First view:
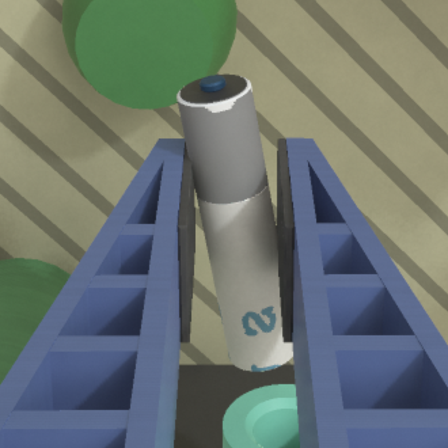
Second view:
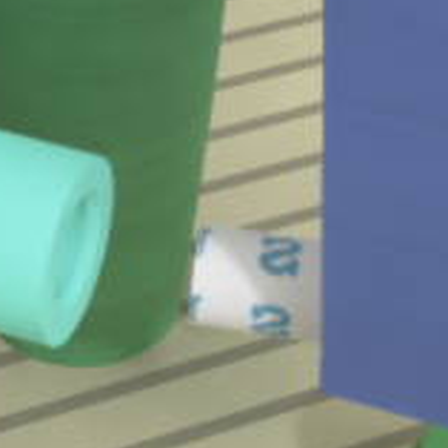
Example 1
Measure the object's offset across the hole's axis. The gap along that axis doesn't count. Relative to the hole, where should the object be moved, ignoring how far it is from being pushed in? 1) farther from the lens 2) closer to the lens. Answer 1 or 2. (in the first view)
2

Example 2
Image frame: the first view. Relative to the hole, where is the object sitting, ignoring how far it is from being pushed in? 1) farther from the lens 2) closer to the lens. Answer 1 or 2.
1

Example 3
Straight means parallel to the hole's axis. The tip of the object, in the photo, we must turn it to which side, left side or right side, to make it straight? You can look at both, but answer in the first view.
left

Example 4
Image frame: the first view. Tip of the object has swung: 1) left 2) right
2

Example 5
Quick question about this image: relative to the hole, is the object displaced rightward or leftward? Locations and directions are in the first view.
It's displaced leftward.
